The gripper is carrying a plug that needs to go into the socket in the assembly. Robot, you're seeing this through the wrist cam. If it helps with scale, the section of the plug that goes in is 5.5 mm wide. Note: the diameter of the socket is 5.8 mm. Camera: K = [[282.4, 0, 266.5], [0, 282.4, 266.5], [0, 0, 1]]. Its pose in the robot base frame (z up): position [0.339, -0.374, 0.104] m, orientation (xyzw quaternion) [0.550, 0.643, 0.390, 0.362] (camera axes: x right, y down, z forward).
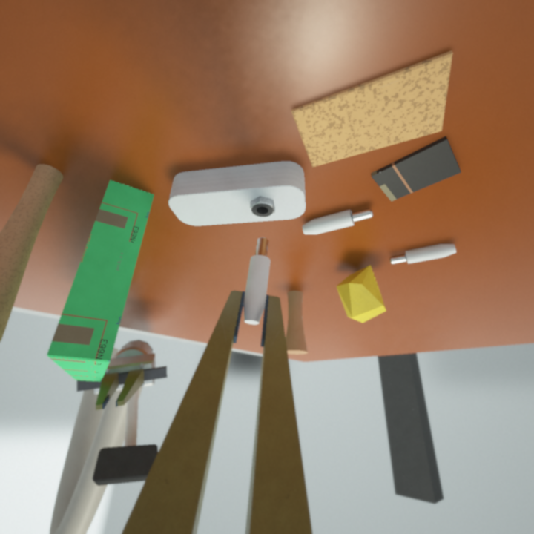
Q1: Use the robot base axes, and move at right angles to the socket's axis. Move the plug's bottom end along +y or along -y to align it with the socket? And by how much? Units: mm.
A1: 1.5 mm -y
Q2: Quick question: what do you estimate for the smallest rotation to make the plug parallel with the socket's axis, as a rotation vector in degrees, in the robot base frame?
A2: [-4, 0, 0]
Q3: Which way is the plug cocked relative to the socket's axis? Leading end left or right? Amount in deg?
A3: 4° right
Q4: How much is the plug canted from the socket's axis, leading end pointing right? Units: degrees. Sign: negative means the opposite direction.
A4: +4
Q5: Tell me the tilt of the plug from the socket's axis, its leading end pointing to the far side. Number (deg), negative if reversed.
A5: 0
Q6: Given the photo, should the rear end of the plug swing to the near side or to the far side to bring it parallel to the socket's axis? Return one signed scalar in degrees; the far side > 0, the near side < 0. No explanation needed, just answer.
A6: 0
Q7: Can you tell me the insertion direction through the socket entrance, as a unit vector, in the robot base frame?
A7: [0.00, 0.00, -1.00]
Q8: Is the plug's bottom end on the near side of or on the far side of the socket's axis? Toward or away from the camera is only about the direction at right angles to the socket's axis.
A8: Far side
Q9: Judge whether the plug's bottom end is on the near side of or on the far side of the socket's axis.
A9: Far side
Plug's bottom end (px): x=263, y=239
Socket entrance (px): x=262, y=210
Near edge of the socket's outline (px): x=262, y=206
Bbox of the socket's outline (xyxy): [256, 206, 268, 214]
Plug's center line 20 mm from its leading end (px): x=257, y=278
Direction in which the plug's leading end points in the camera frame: [0.11, -0.89, 0.44]
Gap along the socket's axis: 13.3 mm
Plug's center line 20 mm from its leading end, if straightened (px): x=261, y=278
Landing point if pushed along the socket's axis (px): x=264, y=215
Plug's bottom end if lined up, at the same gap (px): x=261, y=234
